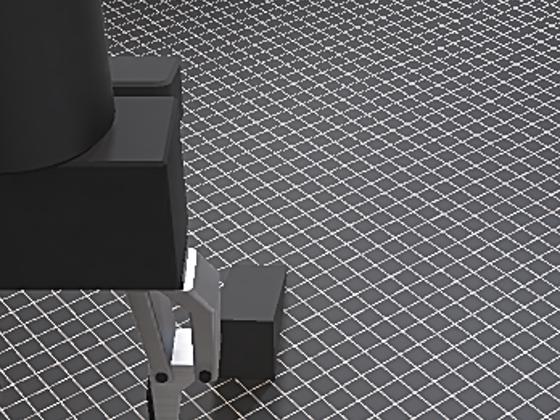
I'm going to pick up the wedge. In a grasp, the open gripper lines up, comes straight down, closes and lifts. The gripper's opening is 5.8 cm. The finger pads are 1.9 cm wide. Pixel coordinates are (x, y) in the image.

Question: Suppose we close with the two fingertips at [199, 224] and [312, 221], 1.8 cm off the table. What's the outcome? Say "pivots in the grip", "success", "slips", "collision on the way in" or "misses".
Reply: misses
